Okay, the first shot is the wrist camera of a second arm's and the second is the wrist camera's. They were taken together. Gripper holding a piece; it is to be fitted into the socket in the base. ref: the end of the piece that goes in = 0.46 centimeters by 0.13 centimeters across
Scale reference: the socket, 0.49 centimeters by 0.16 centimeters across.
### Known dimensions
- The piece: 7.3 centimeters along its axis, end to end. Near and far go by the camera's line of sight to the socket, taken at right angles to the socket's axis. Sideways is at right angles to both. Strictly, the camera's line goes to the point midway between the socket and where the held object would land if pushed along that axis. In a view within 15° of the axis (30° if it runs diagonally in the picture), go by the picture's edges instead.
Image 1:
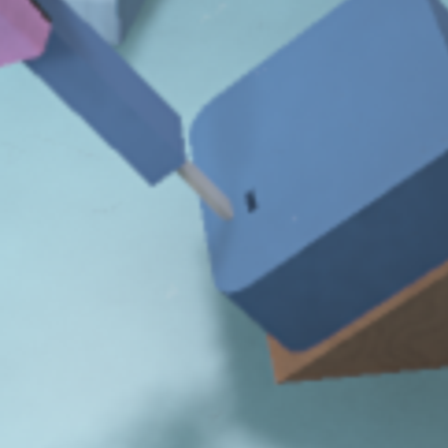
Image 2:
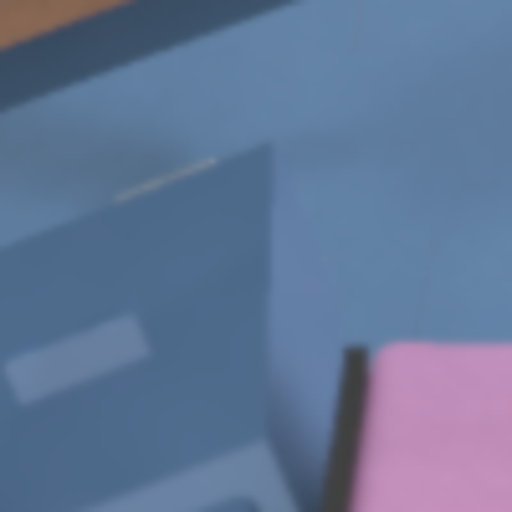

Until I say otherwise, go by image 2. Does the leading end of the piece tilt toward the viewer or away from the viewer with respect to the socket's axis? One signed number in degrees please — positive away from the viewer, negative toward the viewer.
+2

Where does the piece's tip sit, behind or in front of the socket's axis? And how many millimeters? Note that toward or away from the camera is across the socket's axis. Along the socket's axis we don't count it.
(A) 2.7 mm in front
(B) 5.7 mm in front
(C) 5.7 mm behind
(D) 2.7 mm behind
A

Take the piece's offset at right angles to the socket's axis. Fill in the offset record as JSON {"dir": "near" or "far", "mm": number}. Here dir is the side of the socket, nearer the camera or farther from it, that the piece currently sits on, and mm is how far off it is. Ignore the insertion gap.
{"dir": "near", "mm": 2.7}

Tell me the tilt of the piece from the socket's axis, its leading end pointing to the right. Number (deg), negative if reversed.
-2

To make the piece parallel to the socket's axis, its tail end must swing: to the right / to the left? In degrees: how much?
2° left
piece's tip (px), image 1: (229, 213)
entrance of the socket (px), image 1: (251, 201)
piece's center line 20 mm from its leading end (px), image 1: (146, 131)
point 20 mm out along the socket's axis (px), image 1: (168, 122)
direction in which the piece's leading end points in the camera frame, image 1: [0.66, 0.59, 0.47]
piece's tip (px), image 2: (169, 186)
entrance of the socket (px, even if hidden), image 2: (209, 258)
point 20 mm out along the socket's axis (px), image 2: (170, 402)
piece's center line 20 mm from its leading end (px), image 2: (151, 310)
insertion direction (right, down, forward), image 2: [-0.05, -0.21, 0.98]
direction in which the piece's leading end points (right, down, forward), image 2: [-0.10, -0.19, 0.98]
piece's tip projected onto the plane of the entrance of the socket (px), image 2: (171, 182)
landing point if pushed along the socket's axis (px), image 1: (232, 215)
